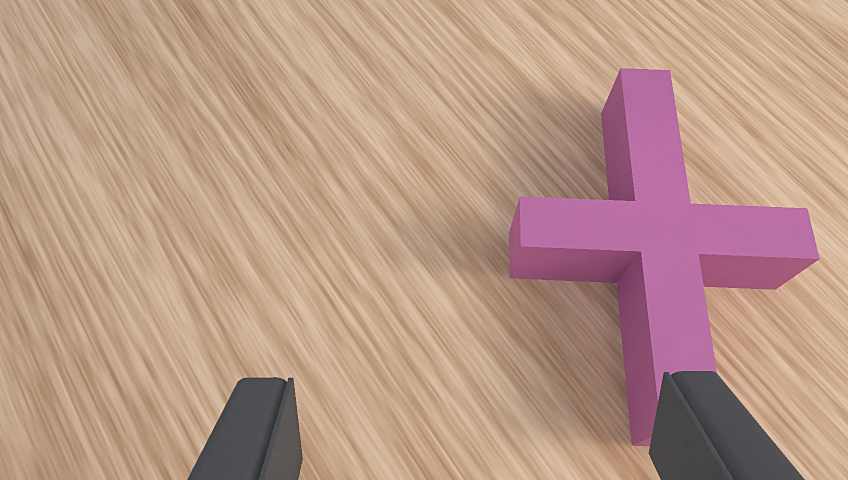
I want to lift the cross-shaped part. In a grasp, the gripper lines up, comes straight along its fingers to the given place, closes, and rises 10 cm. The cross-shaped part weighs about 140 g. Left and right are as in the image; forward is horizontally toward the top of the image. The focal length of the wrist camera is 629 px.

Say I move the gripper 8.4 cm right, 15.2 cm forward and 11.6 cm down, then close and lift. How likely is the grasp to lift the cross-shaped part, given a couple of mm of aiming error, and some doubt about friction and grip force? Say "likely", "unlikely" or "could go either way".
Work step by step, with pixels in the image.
Open fingertips: (565, 110) and (703, 109)
Their height above the table: 1.4 cm
Way in: clear.
The fingers overlap it by 3.8 cm from their tips.
Width at the pads: 2.2 cm
Once gripped, the pads press on it head-on.
Weight: about 140 g
Center of mass: (652, 244)
The pads can hold that.
Answer: likely

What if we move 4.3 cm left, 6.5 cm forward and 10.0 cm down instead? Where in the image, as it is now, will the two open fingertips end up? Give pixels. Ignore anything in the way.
(244, 279) and (414, 277)

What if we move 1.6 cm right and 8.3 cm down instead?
(405, 467) and (615, 463)

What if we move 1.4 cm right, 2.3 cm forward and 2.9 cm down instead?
(391, 335) and (658, 331)
